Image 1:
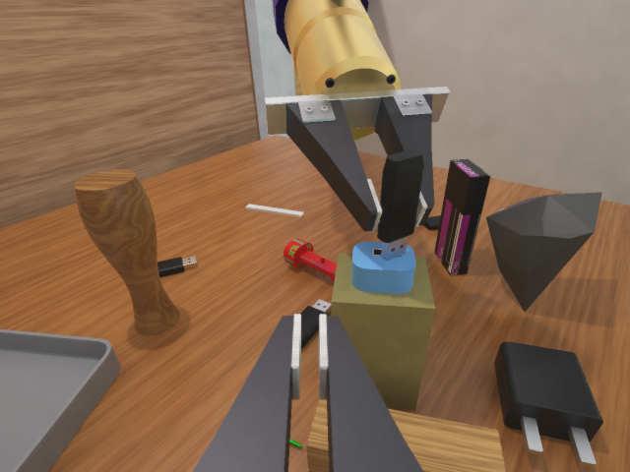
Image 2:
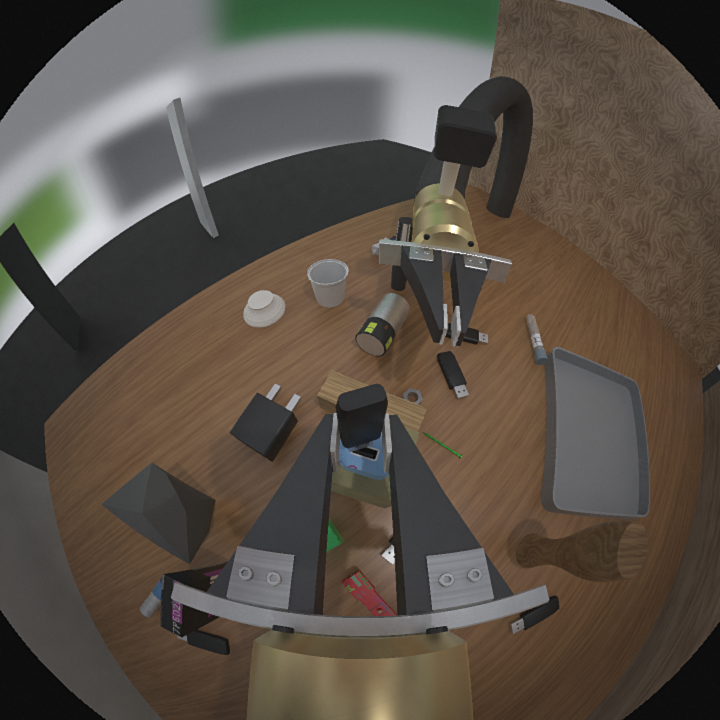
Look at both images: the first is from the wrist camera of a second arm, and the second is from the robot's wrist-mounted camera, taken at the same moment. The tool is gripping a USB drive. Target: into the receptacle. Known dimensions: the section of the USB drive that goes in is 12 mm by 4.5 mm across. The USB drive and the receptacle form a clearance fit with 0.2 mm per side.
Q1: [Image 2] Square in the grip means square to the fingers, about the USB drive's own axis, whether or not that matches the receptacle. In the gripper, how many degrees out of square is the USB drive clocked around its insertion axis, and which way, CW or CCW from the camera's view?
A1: 19° CCW
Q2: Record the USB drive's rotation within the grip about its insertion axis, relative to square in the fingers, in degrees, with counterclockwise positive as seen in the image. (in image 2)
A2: +19°
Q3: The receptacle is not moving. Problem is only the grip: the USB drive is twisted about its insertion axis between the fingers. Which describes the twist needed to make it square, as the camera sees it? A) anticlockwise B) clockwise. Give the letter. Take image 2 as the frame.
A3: B
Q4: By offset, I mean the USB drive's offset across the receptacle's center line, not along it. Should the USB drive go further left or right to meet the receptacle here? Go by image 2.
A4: right
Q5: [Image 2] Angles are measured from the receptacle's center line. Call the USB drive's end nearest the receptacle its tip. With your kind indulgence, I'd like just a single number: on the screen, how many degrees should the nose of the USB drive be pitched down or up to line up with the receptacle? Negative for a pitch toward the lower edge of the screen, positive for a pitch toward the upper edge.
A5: +3°
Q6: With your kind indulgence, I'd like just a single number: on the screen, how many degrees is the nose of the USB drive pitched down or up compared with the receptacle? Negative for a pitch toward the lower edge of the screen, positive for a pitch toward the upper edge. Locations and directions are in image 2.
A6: -3°
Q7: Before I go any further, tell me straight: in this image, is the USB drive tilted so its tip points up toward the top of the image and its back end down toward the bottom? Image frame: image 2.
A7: No
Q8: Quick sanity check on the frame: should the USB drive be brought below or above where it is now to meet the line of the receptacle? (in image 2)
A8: Below
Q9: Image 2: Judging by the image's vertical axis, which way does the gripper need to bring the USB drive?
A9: Down
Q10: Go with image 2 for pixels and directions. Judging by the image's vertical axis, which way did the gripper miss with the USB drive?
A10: Up
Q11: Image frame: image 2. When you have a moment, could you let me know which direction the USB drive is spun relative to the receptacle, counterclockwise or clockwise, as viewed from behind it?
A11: Counterclockwise
